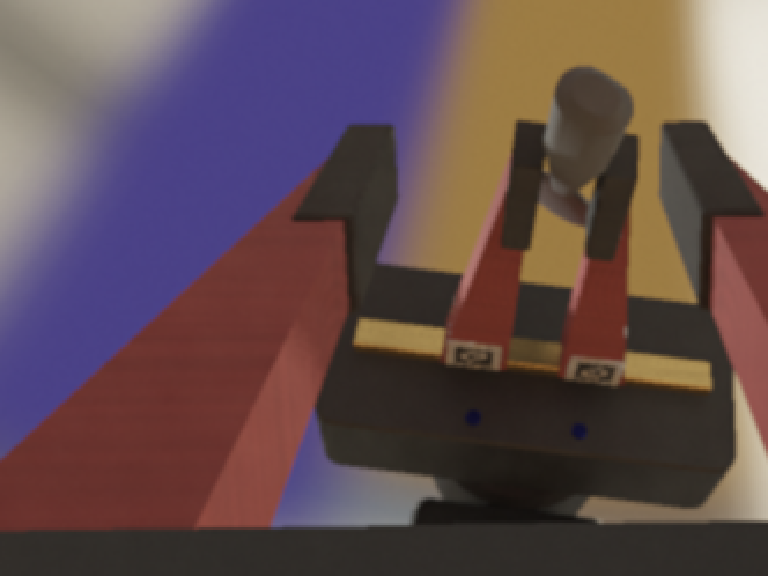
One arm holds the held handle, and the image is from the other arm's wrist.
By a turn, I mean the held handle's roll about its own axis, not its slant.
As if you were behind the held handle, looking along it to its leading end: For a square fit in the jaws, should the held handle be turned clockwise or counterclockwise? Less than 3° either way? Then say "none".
Clockwise
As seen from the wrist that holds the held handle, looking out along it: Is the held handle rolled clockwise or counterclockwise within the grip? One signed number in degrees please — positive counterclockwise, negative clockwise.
+27
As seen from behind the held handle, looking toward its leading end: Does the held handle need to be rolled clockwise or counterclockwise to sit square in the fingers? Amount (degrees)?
Clockwise, 27°
